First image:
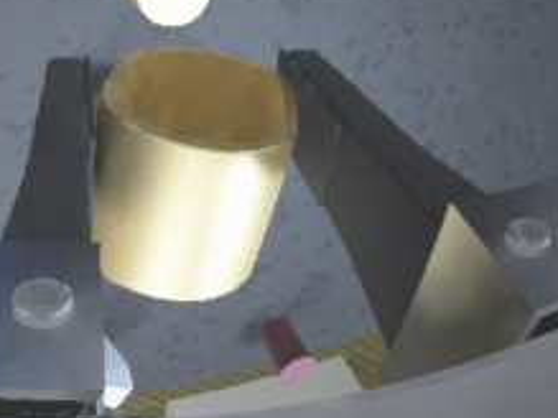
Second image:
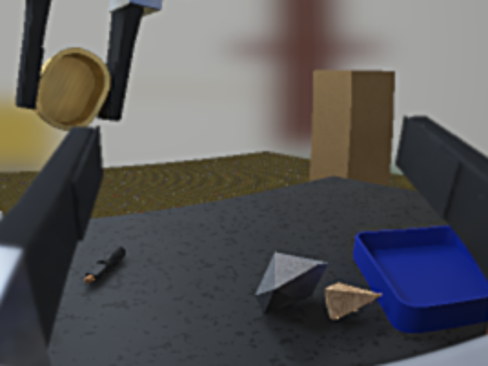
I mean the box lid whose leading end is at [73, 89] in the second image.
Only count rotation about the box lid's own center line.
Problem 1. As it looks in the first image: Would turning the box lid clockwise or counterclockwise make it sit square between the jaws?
counterclockwise
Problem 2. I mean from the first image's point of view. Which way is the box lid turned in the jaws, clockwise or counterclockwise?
clockwise
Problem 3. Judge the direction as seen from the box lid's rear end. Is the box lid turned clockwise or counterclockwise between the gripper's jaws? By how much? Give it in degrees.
19° counterclockwise
